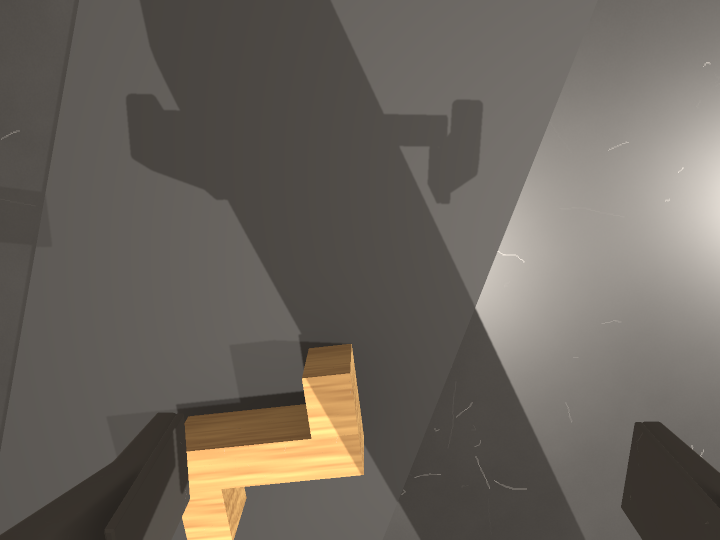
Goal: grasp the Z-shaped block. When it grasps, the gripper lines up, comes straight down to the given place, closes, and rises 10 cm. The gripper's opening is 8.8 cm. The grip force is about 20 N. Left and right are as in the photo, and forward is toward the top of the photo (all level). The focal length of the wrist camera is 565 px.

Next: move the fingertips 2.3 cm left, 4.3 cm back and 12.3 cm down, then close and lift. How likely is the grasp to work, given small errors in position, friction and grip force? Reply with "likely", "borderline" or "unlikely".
borderline
